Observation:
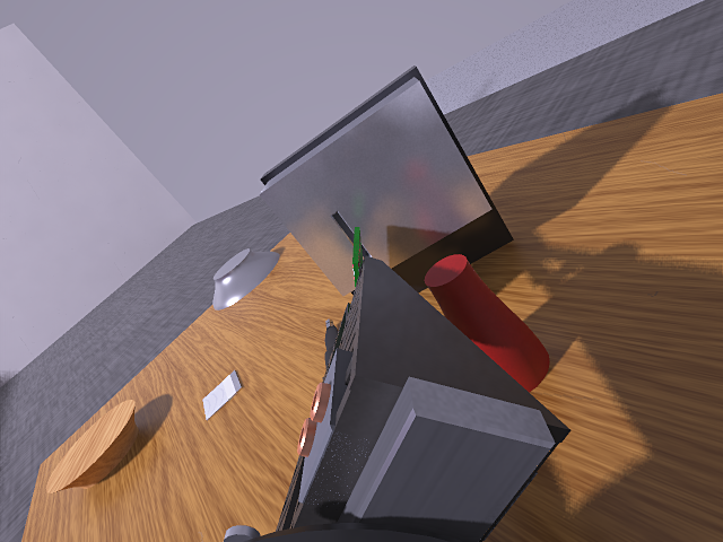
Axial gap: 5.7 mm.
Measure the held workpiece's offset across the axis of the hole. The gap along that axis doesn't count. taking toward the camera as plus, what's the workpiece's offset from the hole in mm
-5 mm
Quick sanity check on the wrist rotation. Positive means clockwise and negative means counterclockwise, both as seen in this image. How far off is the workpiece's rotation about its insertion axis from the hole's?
29°
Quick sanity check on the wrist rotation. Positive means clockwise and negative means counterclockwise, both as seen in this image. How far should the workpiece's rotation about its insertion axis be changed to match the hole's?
-29°
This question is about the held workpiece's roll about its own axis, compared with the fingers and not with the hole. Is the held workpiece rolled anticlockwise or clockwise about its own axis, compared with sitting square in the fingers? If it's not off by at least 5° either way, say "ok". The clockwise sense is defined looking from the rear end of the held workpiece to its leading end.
Anticlockwise
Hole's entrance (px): (351, 236)
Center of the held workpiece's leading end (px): (359, 253)
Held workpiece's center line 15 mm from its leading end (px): (359, 269)
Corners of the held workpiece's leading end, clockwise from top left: (354, 226), (359, 226), (364, 277), (359, 278)
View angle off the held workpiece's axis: 26°
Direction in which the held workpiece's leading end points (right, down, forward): [0.01, -0.47, 0.88]
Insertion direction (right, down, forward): [0.01, -0.47, 0.88]
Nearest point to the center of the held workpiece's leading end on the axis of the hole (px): (351, 242)
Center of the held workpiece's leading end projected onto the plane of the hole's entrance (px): (359, 247)
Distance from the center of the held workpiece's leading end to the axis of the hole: 6 mm
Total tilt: 0°
